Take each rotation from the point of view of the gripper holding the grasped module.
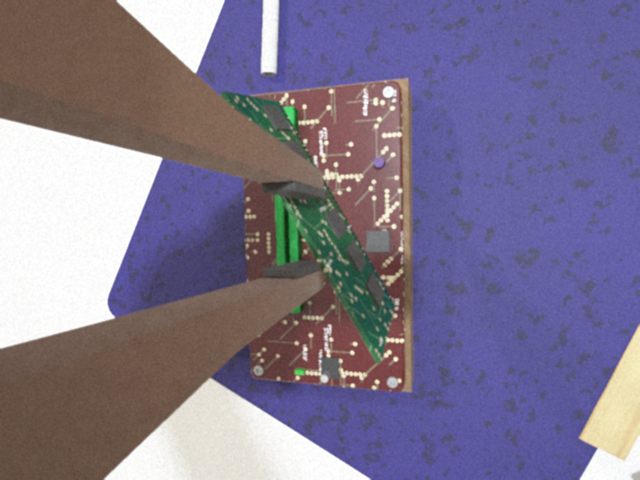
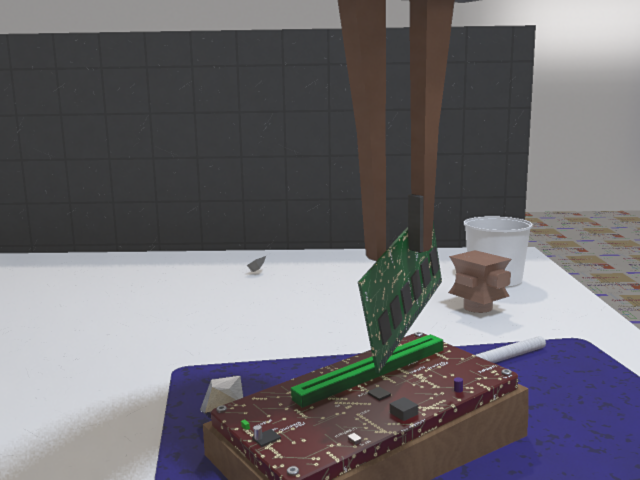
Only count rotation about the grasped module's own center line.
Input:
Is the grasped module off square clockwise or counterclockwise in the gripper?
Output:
counterclockwise
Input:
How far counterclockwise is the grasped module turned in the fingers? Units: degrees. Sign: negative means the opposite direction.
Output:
27
